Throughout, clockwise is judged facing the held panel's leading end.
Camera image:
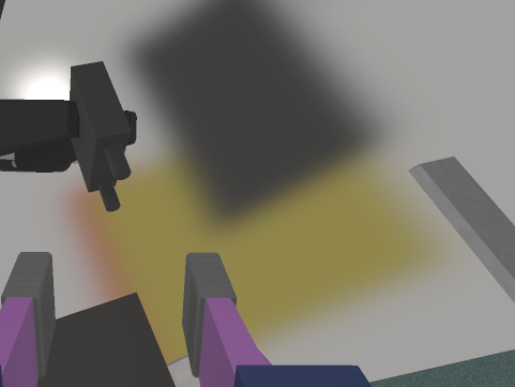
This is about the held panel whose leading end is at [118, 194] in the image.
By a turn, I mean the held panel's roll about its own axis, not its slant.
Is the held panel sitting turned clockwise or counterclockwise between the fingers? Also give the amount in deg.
counterclockwise, 30.1°
